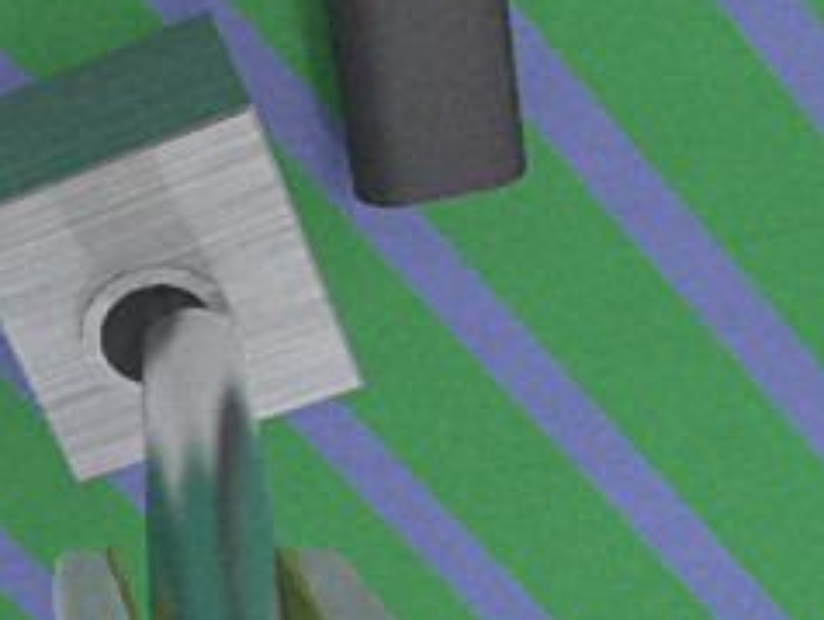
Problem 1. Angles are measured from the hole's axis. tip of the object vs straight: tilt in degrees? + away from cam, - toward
+3°

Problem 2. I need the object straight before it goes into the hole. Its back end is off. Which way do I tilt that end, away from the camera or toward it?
Away from the camera.

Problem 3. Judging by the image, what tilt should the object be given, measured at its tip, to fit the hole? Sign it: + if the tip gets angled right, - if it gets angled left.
-5°

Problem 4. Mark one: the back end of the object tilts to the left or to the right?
left

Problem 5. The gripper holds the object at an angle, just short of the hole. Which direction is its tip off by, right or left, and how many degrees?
Right, 5 degrees

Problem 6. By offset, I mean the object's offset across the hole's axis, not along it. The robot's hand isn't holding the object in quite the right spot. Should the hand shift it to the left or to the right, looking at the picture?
It should shift it to the left.

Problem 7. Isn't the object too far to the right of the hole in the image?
Yes

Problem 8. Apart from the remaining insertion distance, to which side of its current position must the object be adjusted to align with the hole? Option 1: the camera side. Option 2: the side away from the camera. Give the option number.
1
